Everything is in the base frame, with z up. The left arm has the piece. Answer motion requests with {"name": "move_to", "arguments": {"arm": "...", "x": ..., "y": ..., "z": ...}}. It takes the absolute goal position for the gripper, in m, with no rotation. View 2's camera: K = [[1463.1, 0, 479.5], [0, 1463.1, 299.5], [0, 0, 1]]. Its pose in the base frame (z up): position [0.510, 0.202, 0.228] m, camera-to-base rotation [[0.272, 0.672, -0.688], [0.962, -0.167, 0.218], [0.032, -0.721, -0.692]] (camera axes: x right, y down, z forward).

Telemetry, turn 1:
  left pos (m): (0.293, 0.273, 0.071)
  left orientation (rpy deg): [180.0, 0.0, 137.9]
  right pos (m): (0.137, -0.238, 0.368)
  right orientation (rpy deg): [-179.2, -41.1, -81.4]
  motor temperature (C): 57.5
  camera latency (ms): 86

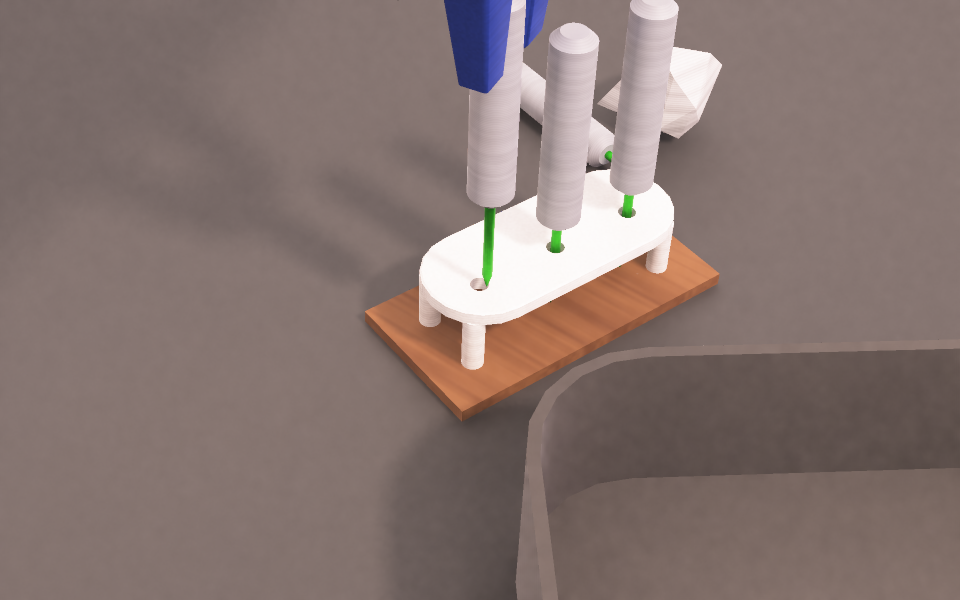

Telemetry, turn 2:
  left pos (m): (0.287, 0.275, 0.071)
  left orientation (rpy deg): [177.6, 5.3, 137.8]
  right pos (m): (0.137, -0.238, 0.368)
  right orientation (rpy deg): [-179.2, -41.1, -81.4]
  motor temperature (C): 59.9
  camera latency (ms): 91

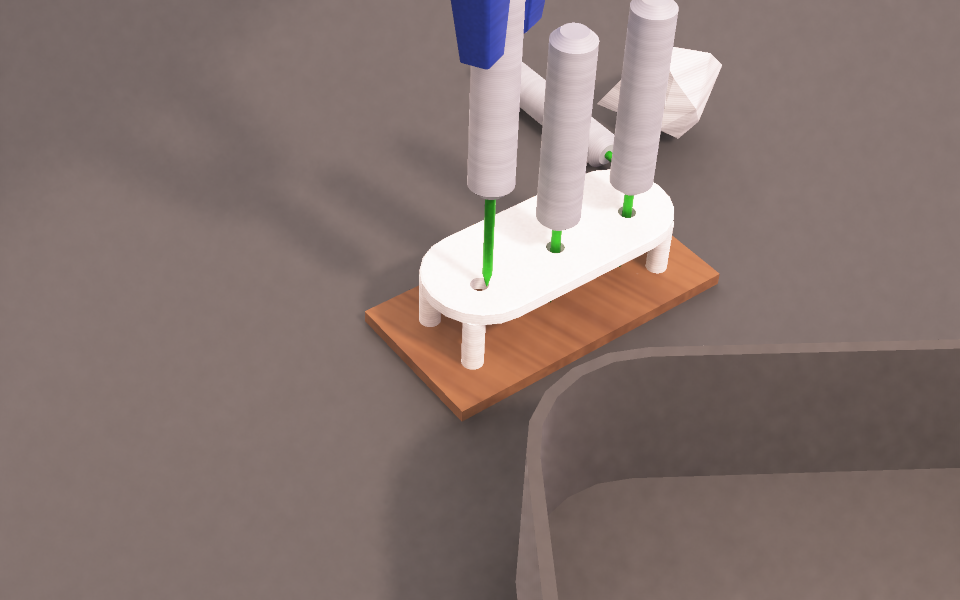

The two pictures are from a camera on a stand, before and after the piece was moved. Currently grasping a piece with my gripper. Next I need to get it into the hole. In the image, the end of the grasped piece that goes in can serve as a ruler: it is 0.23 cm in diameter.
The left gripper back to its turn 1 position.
{"name": "move_to", "arguments": {"arm": "left", "x": 0.293, "y": 0.273, "z": 0.071}}

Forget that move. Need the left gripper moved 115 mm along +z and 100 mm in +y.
{"name": "move_to", "arguments": {"arm": "left", "x": 0.287, "y": 0.375, "z": 0.186}}

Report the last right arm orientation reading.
[-179.2, -41.1, -81.4]
